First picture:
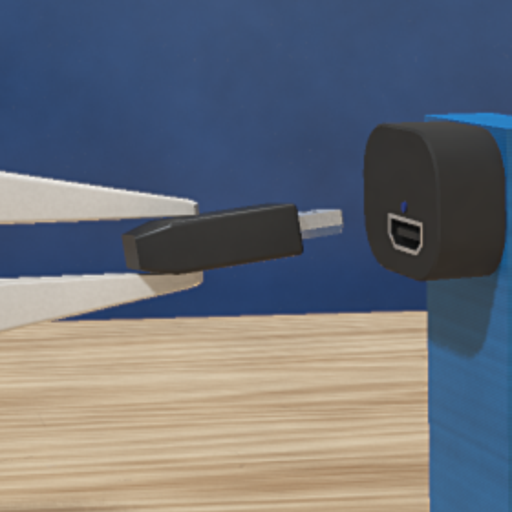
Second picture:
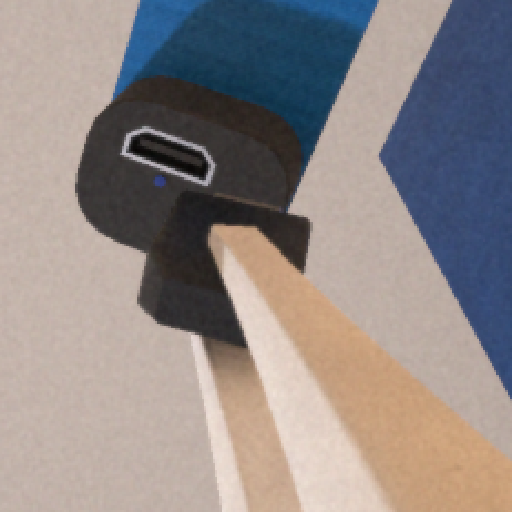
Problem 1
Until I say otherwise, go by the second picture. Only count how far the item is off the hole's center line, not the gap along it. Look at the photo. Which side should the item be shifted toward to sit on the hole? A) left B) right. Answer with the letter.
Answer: A

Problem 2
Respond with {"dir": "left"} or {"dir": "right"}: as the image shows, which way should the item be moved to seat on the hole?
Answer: {"dir": "left"}

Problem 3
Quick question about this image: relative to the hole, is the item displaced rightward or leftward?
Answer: It's displaced rightward.

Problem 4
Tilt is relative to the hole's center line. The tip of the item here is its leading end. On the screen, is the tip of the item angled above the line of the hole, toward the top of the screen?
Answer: No

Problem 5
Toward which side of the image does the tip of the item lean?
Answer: Left

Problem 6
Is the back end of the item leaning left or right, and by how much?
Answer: Right, 4°

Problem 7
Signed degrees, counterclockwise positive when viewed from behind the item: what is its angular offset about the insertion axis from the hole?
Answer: +7

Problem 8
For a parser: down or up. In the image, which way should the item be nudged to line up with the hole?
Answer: up
